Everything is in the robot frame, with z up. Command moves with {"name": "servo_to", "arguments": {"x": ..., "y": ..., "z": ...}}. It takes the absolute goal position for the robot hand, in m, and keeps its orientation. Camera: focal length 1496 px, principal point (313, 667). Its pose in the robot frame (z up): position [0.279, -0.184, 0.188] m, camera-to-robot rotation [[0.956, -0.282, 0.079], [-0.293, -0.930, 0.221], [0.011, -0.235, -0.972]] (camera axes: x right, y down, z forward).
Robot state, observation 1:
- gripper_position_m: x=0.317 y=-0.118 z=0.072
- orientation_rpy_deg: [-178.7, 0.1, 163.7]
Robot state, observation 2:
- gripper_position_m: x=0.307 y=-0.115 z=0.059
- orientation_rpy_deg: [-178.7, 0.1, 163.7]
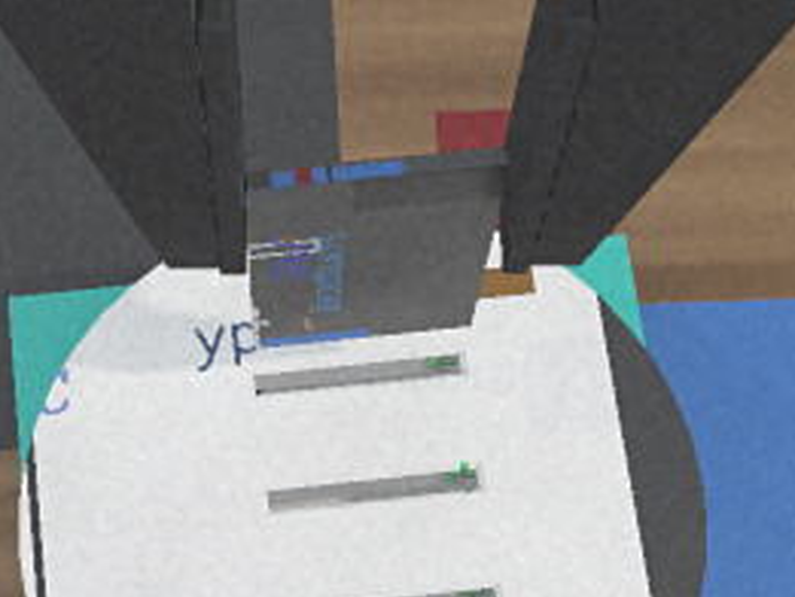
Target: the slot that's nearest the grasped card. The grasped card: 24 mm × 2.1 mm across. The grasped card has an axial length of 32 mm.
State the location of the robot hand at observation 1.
x=0.317 y=-0.118 z=0.072
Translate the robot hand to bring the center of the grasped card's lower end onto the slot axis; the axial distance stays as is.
{"name": "servo_to", "arguments": {"x": 0.307, "y": -0.115, "z": 0.059}}
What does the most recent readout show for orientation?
[-178.7, 0.1, 163.7]
